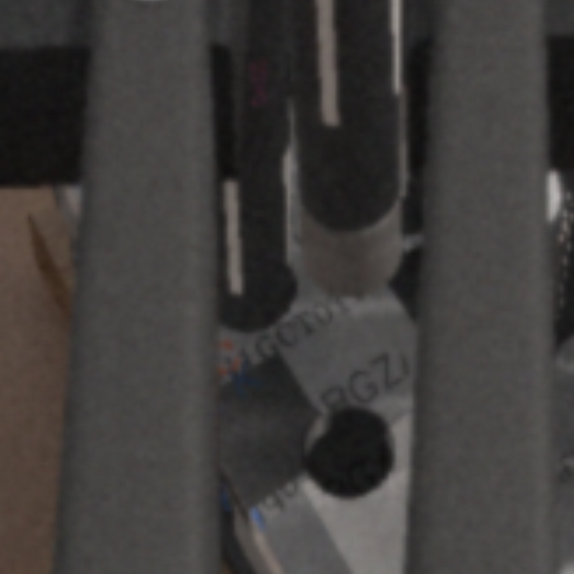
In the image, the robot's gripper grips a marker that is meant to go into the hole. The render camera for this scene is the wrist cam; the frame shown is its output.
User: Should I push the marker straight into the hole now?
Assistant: Yes. It's lined up and straight, so push it straight in.
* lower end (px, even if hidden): [352, 256]
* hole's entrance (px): [350, 448]
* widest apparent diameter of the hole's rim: 96 px
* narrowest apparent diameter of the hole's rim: 90 px
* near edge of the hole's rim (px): [349, 497]
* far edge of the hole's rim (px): [350, 403]
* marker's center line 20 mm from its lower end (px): [348, 145]
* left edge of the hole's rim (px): [303, 450]
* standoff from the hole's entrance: 41 mm
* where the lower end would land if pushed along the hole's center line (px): [350, 448]
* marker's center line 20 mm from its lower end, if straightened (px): [353, 146]
